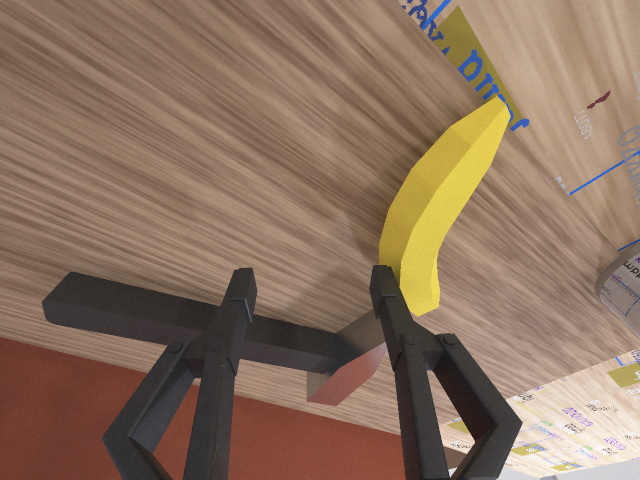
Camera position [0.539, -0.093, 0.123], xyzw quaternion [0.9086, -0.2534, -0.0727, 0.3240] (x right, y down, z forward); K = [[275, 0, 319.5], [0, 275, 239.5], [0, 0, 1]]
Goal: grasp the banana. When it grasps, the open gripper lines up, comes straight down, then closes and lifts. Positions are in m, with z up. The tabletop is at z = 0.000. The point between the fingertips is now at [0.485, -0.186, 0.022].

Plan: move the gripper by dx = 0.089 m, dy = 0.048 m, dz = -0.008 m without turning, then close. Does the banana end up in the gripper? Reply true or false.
false

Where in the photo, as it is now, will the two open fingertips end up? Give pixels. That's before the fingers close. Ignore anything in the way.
[370, 93] and [537, 92]

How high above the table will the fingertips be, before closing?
0.014 m

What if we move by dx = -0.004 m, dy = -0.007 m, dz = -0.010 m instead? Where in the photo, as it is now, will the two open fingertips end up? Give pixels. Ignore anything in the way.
[261, 276] and [366, 274]

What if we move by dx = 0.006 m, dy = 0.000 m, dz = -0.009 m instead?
[266, 263] and [377, 260]

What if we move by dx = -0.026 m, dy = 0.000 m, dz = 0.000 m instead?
[218, 297] and [328, 294]

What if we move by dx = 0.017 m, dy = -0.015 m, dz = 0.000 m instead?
[298, 284] and [411, 281]

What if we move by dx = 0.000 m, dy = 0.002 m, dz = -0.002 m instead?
[253, 274] and [368, 271]

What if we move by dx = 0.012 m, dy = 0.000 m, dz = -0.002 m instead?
[273, 268] and [390, 266]

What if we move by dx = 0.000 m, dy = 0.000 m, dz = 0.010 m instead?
[252, 294] and [374, 291]
